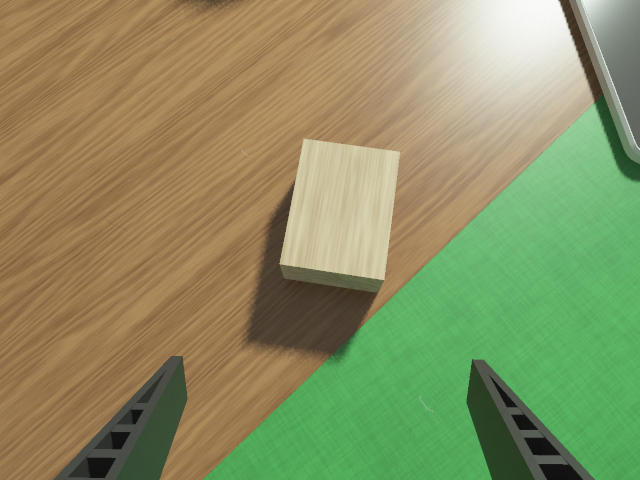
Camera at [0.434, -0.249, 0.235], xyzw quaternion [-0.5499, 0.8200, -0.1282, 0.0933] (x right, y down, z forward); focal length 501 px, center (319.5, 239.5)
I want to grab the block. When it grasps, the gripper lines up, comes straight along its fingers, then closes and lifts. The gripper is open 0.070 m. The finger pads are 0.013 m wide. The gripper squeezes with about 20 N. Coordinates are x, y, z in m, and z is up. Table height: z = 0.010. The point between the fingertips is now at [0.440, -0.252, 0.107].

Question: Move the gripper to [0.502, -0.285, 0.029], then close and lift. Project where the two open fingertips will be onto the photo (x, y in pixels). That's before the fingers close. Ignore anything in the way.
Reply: [262, 220] and [422, 221]

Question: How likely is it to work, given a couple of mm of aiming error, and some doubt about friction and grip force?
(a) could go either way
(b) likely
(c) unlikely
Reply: b
